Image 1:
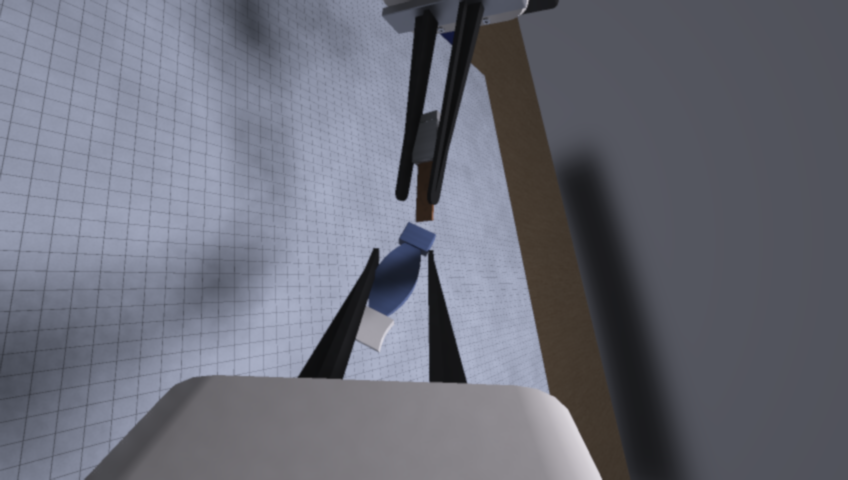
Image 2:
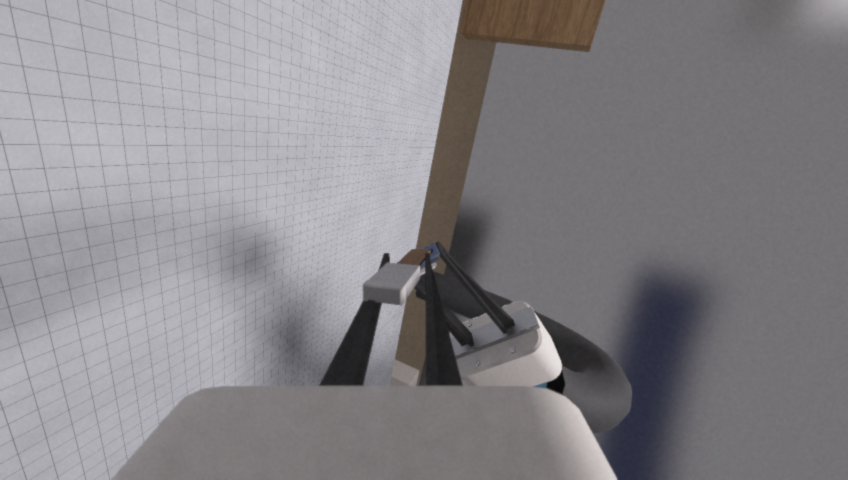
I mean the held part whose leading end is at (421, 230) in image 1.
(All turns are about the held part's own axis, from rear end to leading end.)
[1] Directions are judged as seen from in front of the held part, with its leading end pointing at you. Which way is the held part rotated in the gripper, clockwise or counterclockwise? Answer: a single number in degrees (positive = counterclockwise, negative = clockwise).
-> 3
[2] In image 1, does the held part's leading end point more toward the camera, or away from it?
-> away
